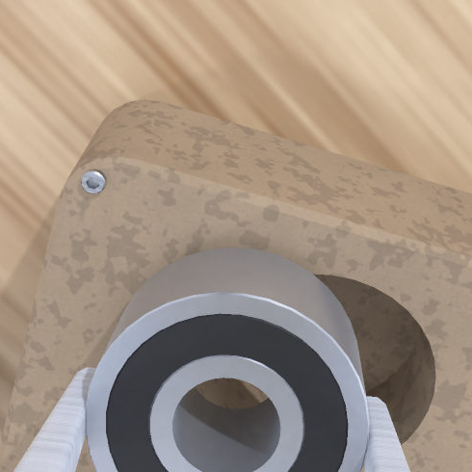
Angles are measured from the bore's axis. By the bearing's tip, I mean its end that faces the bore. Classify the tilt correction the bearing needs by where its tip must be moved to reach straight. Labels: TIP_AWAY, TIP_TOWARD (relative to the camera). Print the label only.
TIP_TOWARD
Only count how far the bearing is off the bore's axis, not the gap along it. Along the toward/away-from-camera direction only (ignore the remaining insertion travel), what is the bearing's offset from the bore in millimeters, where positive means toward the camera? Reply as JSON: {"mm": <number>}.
{"mm": 6.1}
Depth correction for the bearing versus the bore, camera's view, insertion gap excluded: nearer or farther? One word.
farther
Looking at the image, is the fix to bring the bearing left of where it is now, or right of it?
The fix is to bring it right.
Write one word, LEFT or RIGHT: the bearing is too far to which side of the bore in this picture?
LEFT
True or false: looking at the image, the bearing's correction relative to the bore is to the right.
True
